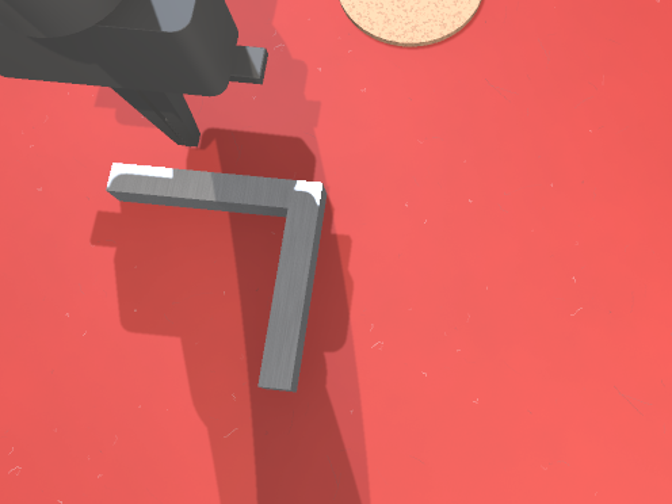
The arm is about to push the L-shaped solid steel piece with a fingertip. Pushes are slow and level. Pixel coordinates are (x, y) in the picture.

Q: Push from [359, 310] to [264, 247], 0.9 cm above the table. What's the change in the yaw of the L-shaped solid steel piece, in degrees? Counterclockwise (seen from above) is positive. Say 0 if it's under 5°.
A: 0
